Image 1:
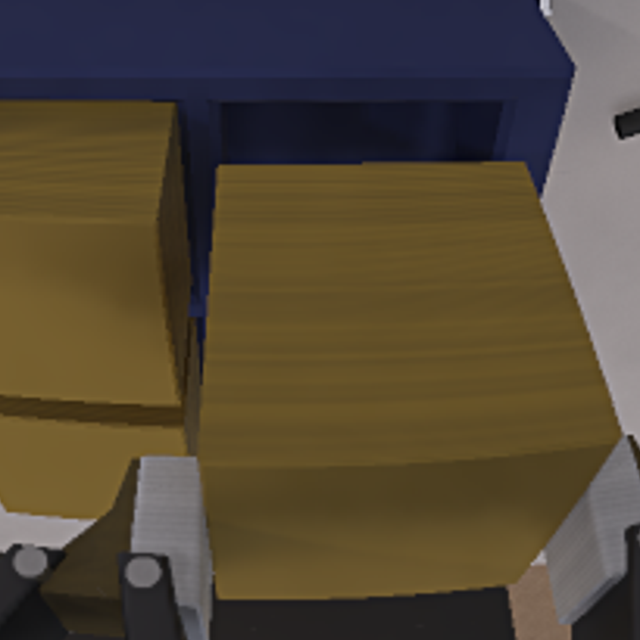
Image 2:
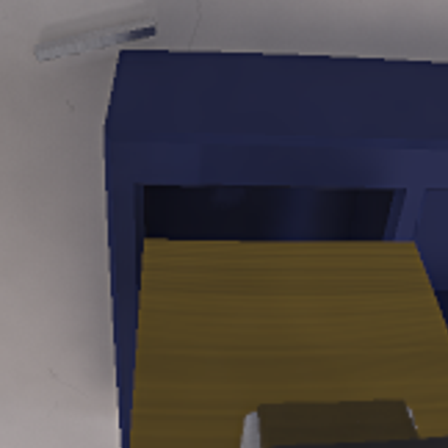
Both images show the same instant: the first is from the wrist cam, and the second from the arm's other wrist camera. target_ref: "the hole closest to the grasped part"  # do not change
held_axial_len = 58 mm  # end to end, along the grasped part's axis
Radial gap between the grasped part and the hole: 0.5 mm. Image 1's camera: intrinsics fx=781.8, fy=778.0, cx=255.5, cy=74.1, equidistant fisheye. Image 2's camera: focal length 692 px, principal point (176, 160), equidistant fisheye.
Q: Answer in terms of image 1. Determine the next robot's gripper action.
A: It's lined up and straight, so push it straight in.
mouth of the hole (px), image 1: (355, 214)
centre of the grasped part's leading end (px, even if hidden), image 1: (362, 267)
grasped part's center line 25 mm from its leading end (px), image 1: (374, 370)
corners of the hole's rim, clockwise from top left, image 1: (219, 108), (506, 107), (461, 295), (227, 300)
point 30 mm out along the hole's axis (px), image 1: (369, 325)
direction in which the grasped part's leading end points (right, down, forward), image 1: [0.01, -0.55, 0.84]
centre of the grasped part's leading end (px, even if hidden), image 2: (268, 333)
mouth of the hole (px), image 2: (261, 287)
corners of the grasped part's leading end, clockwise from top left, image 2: (147, 239), (409, 242), (359, 402), (149, 403)
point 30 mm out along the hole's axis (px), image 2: (272, 386)
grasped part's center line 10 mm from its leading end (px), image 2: (272, 367)
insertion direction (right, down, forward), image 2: [0.01, -0.54, 0.84]
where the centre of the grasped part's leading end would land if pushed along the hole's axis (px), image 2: (262, 287)
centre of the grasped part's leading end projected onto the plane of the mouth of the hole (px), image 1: (355, 216)
